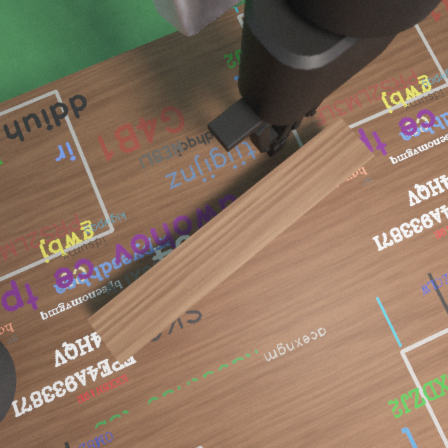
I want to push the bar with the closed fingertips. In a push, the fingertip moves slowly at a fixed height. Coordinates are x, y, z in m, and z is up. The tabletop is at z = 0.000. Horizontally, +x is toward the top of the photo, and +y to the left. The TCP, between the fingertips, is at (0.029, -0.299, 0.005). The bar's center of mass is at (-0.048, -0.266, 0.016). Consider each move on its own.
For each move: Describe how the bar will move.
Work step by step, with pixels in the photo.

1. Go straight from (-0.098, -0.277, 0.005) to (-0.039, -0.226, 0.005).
Center of mass: (234, 236)
Path: (247, 298) to (186, 227)
Looking along the push, its line passes 0.025 m left of the center of mass.
Pushing on the left turns it clockwise.
Answer: It slides, and turns clockwise by about 25° (seen from above).

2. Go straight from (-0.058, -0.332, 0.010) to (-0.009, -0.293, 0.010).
Center of mass: (234, 236)
Path: (315, 248) to (266, 190)
Looking along the push, its line passes 0.046 m right of the center of mass.
Pushing on the right turns it counterclockwise.
Answer: It slides, and turns counterclockwise by about 15° (seen from above).

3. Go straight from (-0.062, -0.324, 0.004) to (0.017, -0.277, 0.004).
Center of mass: (234, 236)
Path: (303, 254) to (245, 161)
Looking along the push, its line passes 0.042 m right of the center of mass.
Pushing on the right turns it counterclockwise.
Answer: It slides, and turns counterclockwise by about 30° (seen from above).

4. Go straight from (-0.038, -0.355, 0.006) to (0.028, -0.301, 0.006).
Center of mass: (234, 236)
Path: (340, 225) to (274, 148)
Looking along the push, its line passes 0.075 m right of the center of mass.
Pushing on the right turns it counterclockwise.
Answer: It slides, and turns counterclockwise by about 25° (seen from above).

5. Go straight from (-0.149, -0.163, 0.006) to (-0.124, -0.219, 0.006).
Center of mass: (234, 236)
Path: (105, 363) to (176, 330)
Looking along the push, its line passes 0.050 m right of the center of mass.
Pushing on the right turns it counterclockwise.
Answer: It slides, and turns counterclockwise by about 5° (seen from above).

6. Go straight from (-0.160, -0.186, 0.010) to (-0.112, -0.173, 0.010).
Center of mass: (234, 236)
Path: (132, 381) to (117, 317)
Looking along the push, its line passes 0.107 m left of the center of mass.
Pushing on the left turns it clockwise.
Answer: It slides, and turns clockwise by about 10° (seen from above).
